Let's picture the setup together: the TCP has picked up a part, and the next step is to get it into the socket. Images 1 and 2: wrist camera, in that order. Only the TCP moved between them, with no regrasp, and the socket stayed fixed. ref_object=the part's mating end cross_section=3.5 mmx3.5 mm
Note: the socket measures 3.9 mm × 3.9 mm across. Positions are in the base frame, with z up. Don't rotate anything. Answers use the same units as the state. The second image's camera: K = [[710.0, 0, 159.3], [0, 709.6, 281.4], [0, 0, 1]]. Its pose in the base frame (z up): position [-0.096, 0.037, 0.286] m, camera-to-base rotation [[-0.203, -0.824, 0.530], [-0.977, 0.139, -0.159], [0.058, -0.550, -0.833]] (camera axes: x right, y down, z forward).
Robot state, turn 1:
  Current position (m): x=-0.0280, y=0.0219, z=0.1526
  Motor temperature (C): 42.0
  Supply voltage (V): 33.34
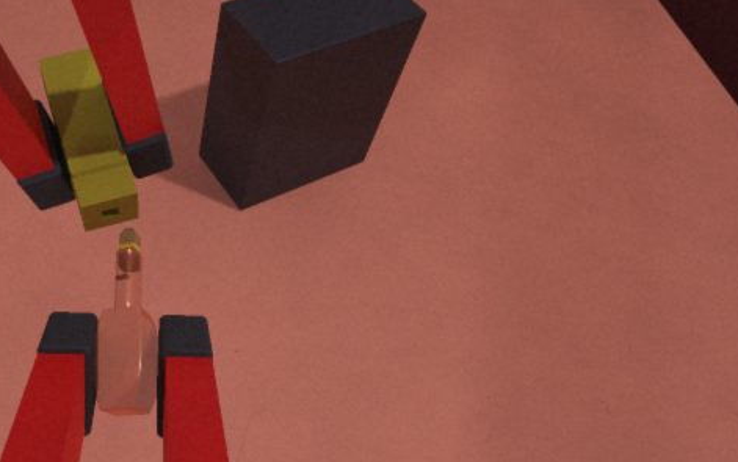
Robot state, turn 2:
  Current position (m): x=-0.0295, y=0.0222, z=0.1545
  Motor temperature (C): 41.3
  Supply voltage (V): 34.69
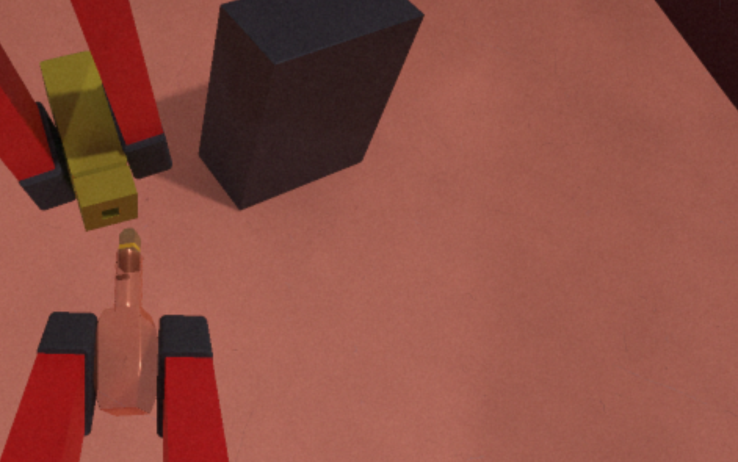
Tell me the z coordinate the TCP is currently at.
0.1545 m
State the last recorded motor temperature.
41.3 C
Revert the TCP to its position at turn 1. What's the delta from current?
x=0.0015, y=-0.0003, z=-0.0019
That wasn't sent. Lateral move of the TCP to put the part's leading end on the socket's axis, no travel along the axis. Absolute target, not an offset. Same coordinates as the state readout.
x=-0.0287, y=0.0244, z=0.1499
